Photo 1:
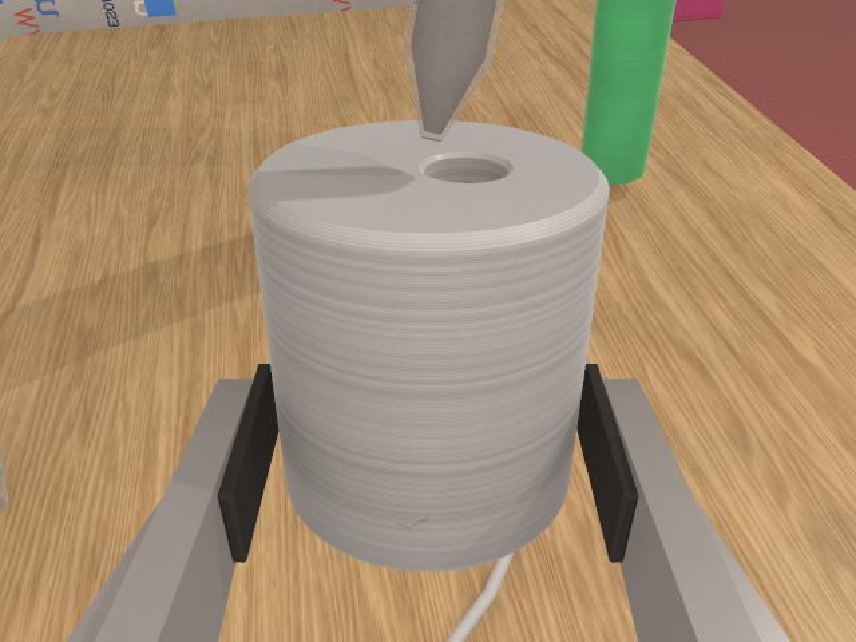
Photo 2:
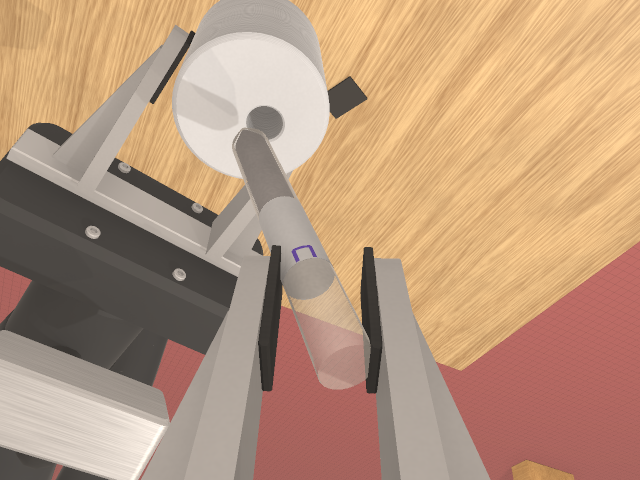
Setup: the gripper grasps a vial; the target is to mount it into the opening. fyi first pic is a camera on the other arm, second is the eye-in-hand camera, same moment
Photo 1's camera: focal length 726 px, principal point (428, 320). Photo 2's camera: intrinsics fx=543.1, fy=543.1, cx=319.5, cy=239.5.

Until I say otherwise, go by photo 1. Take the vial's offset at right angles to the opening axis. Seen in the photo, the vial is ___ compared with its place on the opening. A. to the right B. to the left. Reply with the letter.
B
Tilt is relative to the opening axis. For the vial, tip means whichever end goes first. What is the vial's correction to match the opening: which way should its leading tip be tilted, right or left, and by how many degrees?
Right, 10 degrees
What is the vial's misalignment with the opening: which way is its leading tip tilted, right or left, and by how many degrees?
Left, 10 degrees
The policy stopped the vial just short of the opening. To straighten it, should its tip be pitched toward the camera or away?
Its tip should be pitched away from the camera.
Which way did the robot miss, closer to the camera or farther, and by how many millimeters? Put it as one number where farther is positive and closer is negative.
-3 mm
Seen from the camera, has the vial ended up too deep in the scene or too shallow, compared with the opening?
Too shallow
